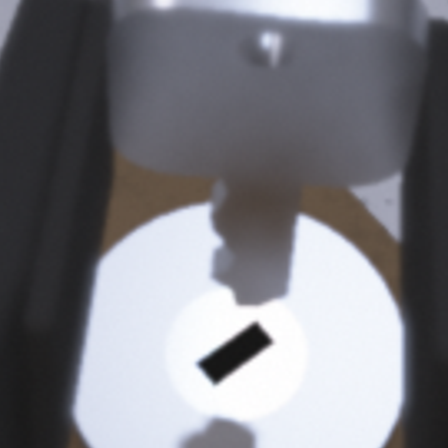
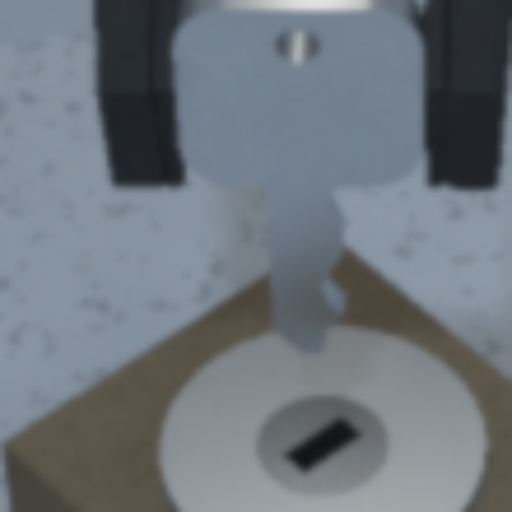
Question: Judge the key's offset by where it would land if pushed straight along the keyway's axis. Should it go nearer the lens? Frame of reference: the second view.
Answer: Yes
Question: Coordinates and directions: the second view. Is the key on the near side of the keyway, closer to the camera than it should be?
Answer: No
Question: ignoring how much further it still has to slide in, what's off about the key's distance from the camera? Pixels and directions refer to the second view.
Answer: it's too far
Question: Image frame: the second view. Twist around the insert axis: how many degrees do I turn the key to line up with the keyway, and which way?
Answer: 42°, counterclockwise
